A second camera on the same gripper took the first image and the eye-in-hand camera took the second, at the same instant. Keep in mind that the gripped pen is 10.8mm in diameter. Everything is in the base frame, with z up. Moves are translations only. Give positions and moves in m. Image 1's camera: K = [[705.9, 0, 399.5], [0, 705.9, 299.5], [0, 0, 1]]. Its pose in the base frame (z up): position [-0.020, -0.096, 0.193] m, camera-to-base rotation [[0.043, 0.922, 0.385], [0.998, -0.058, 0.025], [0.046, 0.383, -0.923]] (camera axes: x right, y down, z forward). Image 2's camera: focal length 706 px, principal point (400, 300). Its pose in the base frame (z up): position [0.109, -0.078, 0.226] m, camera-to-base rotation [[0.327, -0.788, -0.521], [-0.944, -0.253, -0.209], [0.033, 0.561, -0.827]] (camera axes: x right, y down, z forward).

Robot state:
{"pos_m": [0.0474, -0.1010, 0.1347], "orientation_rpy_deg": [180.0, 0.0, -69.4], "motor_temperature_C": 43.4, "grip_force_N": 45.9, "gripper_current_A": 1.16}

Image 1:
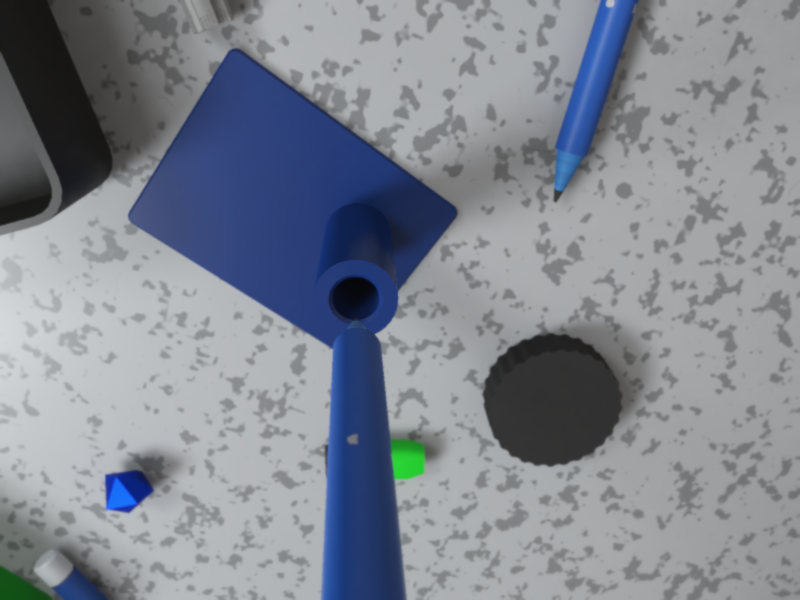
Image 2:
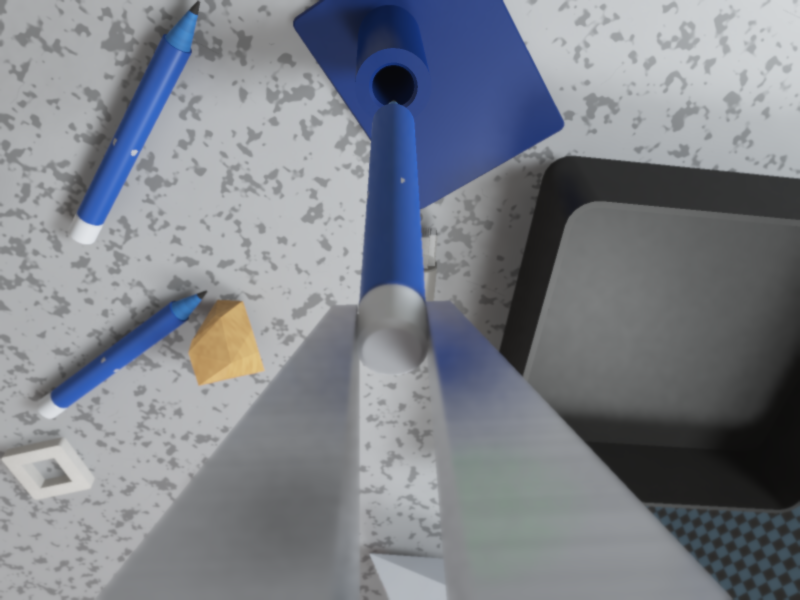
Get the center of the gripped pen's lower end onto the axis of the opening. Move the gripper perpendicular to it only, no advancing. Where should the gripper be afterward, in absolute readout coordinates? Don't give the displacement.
[0.0475, -0.1013, 0.1347]
